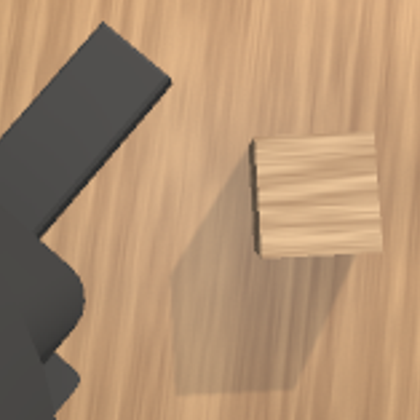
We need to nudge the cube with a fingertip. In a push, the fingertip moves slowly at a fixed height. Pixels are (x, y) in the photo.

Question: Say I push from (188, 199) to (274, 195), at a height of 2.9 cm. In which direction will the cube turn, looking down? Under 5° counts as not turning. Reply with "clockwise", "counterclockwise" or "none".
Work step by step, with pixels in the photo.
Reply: In the photo, it goes mostly right.
The center of mass is at (310, 194). Projected to the push's height, it's at (316, 194).
The push's line passes through the center of mass.
Pushing right, through the center of mass, slides it with almost no turn.
Answer: none
